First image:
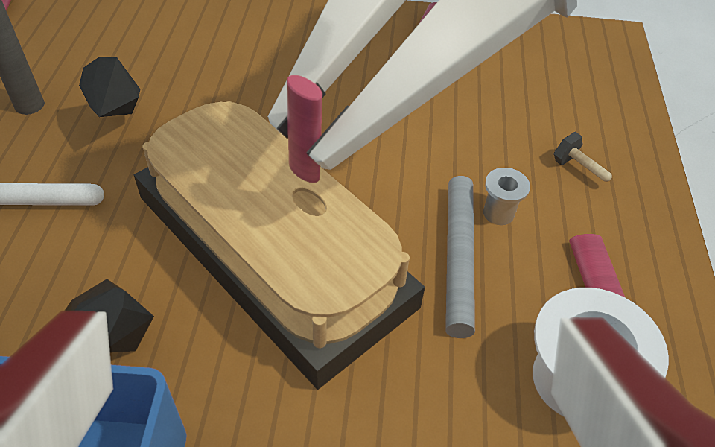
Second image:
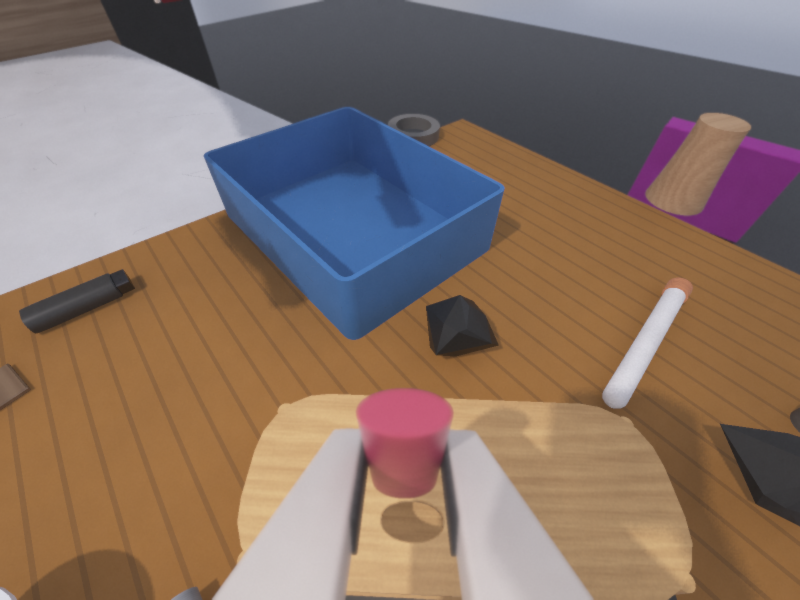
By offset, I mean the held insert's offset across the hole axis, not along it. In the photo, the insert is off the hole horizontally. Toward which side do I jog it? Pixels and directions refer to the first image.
The right side
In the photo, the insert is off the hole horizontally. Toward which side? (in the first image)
The left side
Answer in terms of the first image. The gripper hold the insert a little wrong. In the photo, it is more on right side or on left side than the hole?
Left side
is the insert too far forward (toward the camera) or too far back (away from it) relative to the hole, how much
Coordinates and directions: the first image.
too far forward, 5 mm
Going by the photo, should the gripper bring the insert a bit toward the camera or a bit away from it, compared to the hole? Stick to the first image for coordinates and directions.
A bit away from the camera, 5 mm.
